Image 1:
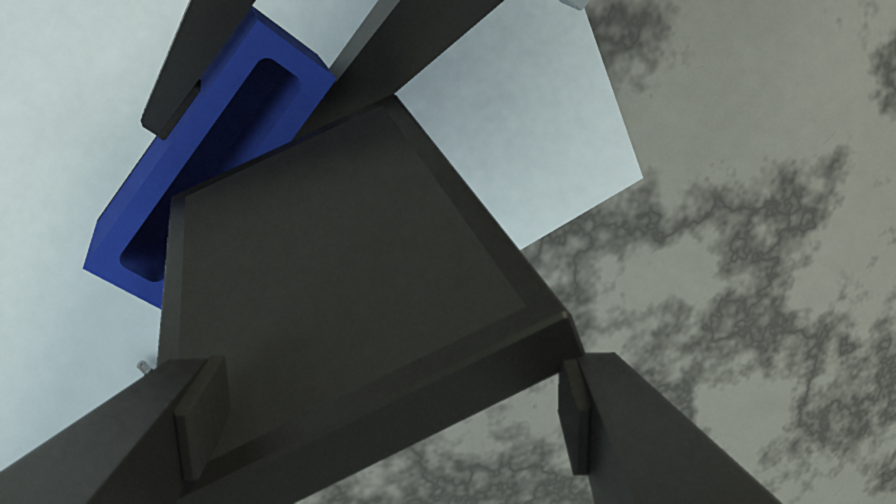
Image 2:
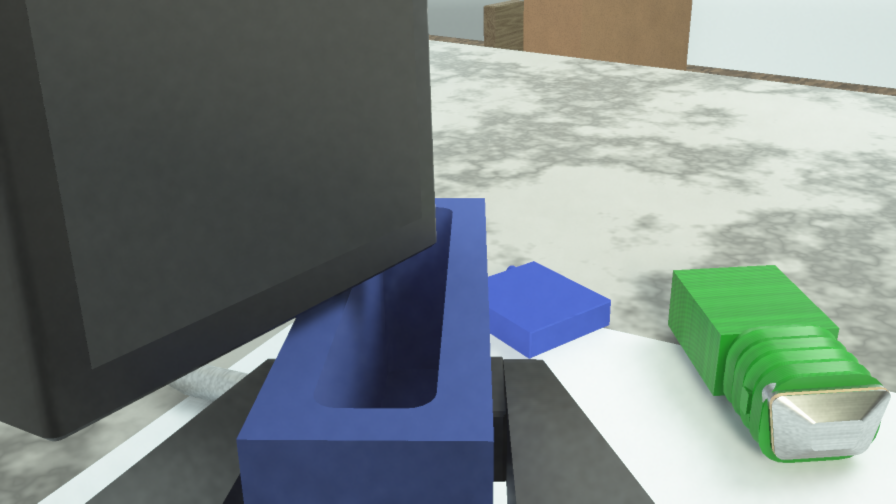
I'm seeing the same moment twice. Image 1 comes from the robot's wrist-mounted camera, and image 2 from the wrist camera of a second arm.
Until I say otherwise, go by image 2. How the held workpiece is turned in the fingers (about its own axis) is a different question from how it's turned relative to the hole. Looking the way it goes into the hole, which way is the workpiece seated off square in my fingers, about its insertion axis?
Counterclockwise
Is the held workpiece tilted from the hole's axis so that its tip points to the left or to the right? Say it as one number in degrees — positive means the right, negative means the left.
+1
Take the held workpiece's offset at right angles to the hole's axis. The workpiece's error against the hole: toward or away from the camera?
Toward
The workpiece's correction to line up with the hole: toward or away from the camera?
Away
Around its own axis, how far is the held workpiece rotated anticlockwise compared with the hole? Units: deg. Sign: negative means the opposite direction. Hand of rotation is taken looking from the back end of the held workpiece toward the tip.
-29
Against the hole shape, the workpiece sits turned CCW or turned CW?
CW
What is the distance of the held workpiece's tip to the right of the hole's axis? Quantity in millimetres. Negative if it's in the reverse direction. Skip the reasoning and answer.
-15.8
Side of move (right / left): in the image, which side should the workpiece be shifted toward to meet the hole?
Right
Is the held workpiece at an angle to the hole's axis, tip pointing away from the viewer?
no
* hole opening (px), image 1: (209, 173)
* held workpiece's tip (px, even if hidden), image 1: (291, 159)
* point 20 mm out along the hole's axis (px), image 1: (211, 200)
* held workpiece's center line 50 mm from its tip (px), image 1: (316, 245)
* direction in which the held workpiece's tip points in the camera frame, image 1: [-0.26, -0.42, 0.87]
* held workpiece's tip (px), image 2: (269, 312)
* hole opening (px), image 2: (400, 279)
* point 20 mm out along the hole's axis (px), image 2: (395, 125)
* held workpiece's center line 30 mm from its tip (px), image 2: (239, 35)
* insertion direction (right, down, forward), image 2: [0.02, 0.94, 0.34]
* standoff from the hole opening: 2.0 mm
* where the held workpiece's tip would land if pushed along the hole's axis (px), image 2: (270, 328)
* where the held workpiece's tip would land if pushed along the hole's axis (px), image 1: (290, 157)
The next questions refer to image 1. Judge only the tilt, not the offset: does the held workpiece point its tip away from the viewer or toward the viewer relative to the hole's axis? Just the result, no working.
toward
